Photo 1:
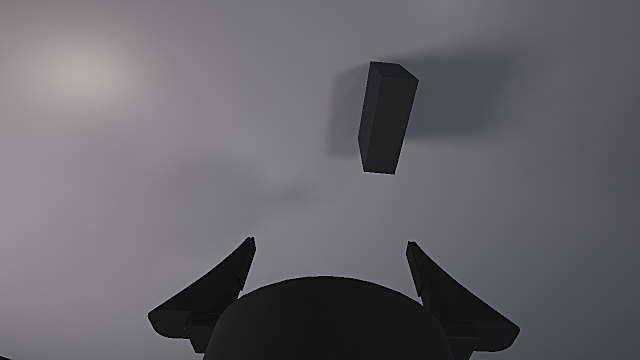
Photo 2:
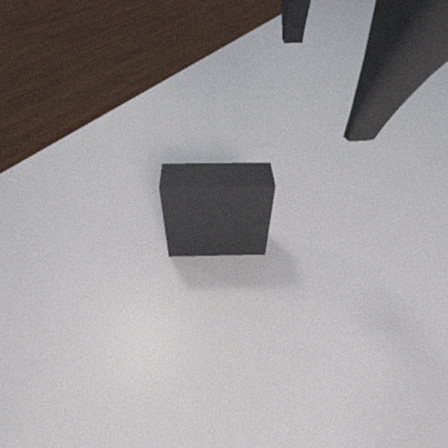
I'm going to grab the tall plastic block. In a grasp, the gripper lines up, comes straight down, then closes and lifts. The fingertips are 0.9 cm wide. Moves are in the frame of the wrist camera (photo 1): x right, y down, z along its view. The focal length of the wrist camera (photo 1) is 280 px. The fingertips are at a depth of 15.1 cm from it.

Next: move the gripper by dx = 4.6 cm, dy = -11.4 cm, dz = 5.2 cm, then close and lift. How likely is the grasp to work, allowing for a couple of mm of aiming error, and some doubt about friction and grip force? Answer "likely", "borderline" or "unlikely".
likely

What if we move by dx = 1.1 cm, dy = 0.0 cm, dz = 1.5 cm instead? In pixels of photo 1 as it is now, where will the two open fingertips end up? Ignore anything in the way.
(280, 237) and (418, 241)

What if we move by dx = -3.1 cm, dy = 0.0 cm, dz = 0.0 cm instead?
(198, 243) and (348, 247)
